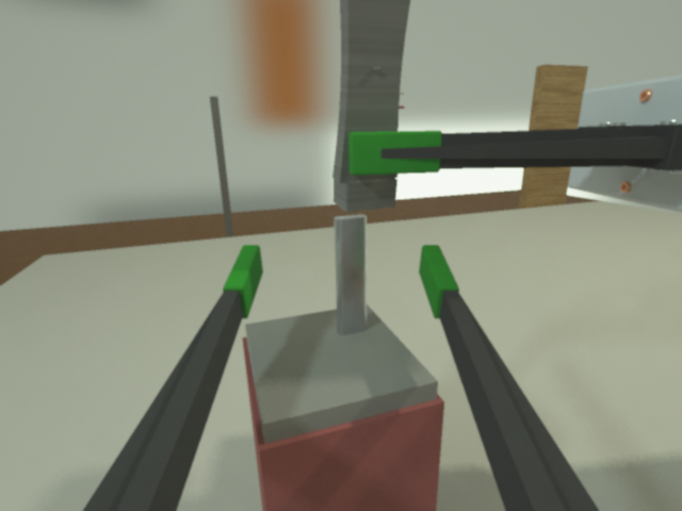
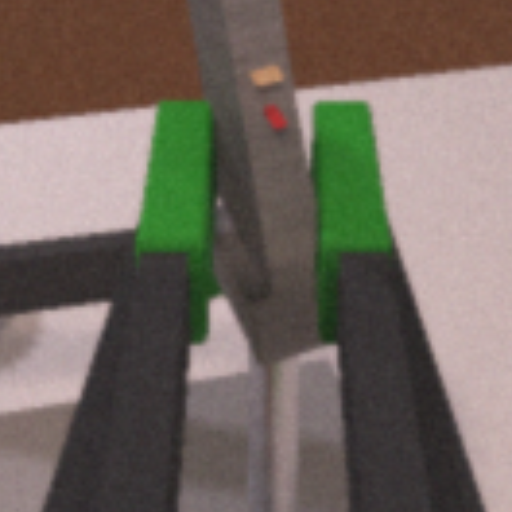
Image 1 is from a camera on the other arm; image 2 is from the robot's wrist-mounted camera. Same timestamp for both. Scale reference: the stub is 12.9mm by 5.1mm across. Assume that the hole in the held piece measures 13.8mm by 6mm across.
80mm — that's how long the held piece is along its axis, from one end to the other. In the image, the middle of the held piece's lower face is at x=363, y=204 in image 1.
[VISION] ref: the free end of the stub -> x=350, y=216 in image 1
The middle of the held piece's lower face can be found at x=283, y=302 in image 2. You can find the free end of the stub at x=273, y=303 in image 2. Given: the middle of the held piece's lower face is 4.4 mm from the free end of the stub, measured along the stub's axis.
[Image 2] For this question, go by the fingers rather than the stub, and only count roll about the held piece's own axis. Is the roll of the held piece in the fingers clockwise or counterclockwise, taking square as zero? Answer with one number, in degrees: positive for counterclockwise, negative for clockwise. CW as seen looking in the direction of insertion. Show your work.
Across its leading end, its midline runs from x=235, y=318 to x=331, y=287
Square in the fingers, that would run from x=233, y=308 to x=334, y=297
So it's rolled about 18° counterclockwise
So: +18
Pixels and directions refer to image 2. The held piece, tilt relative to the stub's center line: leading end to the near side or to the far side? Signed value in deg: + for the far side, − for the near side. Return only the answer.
+2
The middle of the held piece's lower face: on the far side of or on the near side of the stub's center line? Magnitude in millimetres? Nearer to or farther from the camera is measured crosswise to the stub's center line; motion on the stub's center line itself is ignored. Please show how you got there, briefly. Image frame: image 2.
Image 2: leading end at x=283, y=302, stub at x=273, y=303
Image 1: leading end at x=363, y=204, stub at x=350, y=216
Let g be the gap along the axis, d the offset away from image 2's camera, and s the offset to the right in image 2
s ≈ 1.4 mm
In image 2 it looks 0.1 mm out along the axis: 0.79 g + 0.62 d = 0.1
In image 1 it looks 5.4 mm across the axis (right is positive): -1.0 d - 0.08 s = 5.4
Solving: g = 4.5 mm, d = -5.5 mm
So: Near side, 5.5 mm
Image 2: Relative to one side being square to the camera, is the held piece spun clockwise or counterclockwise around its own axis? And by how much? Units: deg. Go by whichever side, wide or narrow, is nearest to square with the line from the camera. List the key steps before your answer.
Across its leading end, its midline runs from x=235, y=318 to x=331, y=287
Square to the camera, that would run from x=233, y=311 to x=333, y=293
So it's rolled about 12° counterclockwise
So: Counterclockwise, 12°
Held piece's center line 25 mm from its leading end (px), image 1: x=367, y=137
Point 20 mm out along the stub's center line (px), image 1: x=349, y=163
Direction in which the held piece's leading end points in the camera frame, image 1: [-0.03, 0.90, 0.44]
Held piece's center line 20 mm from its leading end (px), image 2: x=261, y=176
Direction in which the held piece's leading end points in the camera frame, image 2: [0.14, 0.83, 0.53]
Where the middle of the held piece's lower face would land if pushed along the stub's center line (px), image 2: x=283, y=329
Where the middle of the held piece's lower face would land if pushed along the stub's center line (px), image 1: x=364, y=215
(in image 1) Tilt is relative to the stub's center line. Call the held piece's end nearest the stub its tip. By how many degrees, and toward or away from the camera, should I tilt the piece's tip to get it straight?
8 degrees, toward the camera.
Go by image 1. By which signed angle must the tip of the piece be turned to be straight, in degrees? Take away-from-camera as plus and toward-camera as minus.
-8°
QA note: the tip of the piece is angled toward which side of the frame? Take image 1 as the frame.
Left
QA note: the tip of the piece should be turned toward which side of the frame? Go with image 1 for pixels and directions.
Right
